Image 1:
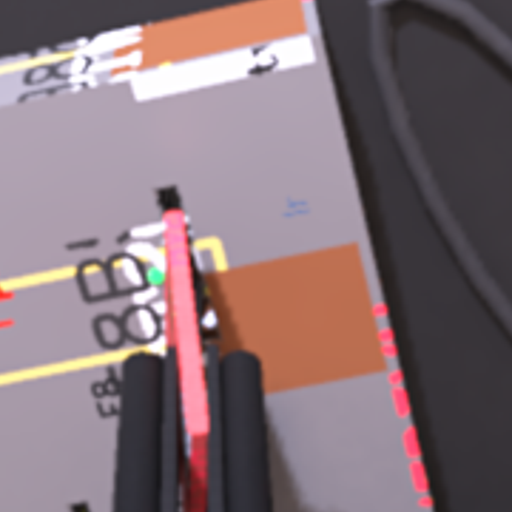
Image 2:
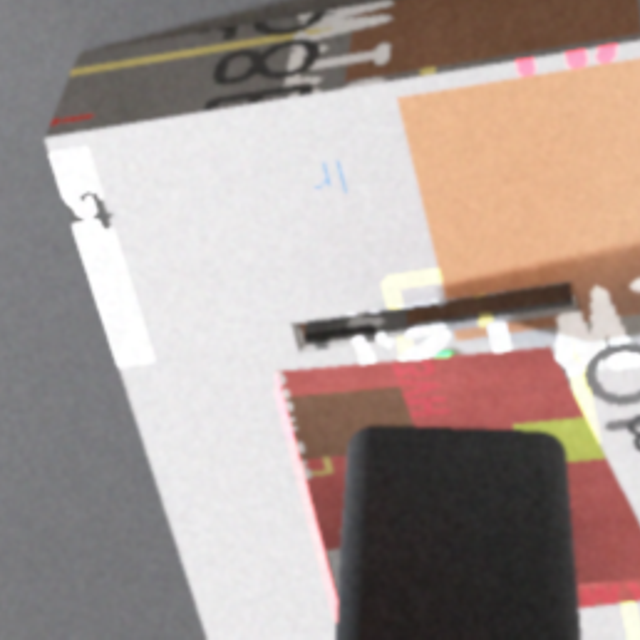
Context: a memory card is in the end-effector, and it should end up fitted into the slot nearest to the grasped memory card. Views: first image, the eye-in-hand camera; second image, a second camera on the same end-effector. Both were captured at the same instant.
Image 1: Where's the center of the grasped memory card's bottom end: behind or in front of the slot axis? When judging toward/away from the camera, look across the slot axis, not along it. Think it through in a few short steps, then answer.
Image 1: leading end at (172, 278), slot at (189, 268)
Image 2: leading end at (414, 367), slot at (435, 317)
Let g be the gap along the axis, d the offset away from image 1's camera, and s the offset to the right in image 1
s ≈ -2.1 mm
In image 1 it looks 1.3 mm out along the axis: 0.55 g + 0.83 d + 0.01 s = 1.3
In image 2 it looks -1.5 mm across the axis (right is positive): 1.0 d + 0.02 s = -1.5
Solving: g = 4.6 mm, d = -1.5 mm
So: in front

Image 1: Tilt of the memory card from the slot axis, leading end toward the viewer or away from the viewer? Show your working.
If it were straight, the memory card would be seen about 34° from end-on
It's seen about 48° from end-on
Its rear end leans 48 - 34 = 14° away from the viewer, so its leading end points toward the viewer
So: toward

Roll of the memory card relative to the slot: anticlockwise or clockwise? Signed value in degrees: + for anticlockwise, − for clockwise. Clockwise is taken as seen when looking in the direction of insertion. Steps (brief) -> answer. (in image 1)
Across its leading end, its midline runs from (164, 278) to (181, 277)
Matched to the slot, that would run from (164, 280) to (180, 276)
So it's rolled about 14° clockwise
So: -14
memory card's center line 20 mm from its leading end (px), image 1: (187, 408)
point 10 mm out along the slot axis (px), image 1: (188, 313)
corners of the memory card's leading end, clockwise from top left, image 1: (164, 211), (181, 210), (180, 339), (165, 340)
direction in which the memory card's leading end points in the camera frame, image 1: [-0.08, -0.59, 0.80]
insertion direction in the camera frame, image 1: [0.02, -0.38, 0.92]
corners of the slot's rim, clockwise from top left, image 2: (296, 326), (570, 285), (575, 308), (302, 348)
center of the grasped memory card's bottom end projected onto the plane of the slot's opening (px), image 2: (416, 335)
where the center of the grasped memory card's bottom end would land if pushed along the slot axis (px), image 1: (173, 258)
